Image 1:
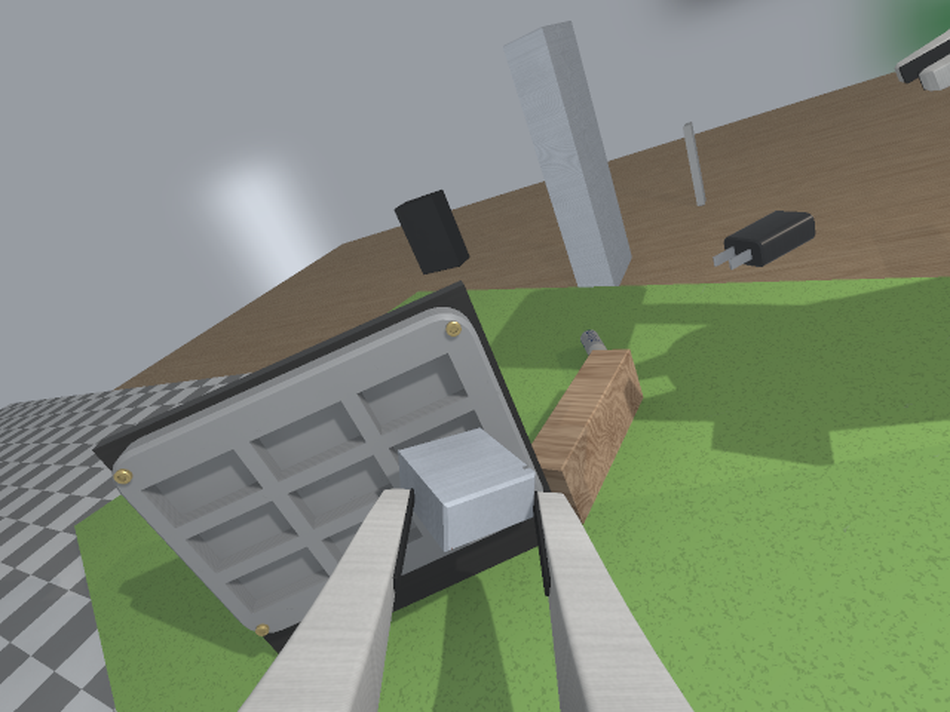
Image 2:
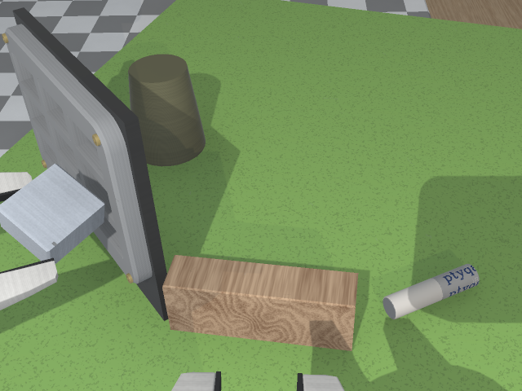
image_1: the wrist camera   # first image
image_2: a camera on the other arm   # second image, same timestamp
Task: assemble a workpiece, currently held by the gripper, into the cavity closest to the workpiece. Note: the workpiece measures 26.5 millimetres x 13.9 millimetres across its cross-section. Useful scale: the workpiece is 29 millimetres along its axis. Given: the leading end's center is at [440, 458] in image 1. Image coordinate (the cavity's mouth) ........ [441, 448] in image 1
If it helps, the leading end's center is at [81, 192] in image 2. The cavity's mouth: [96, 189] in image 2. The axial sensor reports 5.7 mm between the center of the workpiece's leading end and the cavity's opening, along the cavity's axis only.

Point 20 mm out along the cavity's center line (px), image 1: [451, 488]
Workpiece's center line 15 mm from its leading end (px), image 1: [464, 483]
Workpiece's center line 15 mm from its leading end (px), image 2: [52, 215]
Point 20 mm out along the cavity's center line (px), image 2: [48, 209]
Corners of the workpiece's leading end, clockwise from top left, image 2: [58, 164], [104, 202], [103, 218], [58, 181]
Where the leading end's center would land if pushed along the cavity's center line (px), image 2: [94, 186]
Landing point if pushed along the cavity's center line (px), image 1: [437, 447]
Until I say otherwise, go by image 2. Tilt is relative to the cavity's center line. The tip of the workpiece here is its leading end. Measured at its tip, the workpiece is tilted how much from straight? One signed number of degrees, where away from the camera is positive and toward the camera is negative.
+12°
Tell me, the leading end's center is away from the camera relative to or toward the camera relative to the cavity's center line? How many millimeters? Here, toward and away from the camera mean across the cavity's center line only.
0.2 mm away
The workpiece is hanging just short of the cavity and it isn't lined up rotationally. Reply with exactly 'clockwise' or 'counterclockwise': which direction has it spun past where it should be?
clockwise
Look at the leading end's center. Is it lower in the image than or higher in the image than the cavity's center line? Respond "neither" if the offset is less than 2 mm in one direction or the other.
neither
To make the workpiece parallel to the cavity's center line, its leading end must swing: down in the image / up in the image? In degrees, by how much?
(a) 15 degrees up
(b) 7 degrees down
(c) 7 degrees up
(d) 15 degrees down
d
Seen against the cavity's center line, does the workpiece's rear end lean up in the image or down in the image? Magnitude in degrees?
15 degrees down
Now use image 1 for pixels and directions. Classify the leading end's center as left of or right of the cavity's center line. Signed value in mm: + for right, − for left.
-1.1
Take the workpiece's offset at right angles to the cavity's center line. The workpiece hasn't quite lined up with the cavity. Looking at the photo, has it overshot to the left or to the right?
It has overshot to the left.
